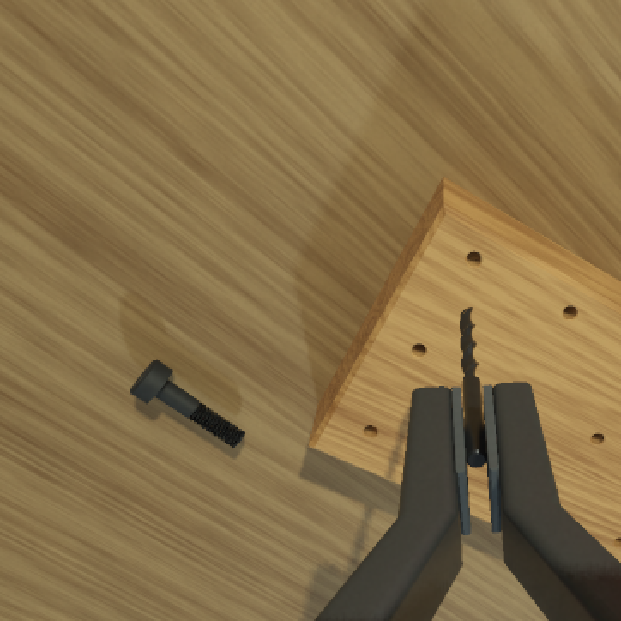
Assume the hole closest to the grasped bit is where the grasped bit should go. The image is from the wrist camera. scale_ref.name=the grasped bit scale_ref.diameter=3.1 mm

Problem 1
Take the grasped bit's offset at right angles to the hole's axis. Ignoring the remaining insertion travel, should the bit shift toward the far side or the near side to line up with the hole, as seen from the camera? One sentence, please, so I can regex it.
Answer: It should shift toward the far side.
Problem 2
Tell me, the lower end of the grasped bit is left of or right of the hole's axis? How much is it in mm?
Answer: 2 mm left
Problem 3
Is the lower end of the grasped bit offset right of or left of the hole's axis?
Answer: Left
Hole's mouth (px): (473, 259)
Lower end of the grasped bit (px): (466, 312)
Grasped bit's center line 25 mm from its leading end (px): (470, 374)
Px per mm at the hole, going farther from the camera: 4.1
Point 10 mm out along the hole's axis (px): (475, 275)
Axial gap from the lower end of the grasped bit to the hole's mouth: 38 mm
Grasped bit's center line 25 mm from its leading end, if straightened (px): (470, 374)
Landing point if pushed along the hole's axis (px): (462, 242)
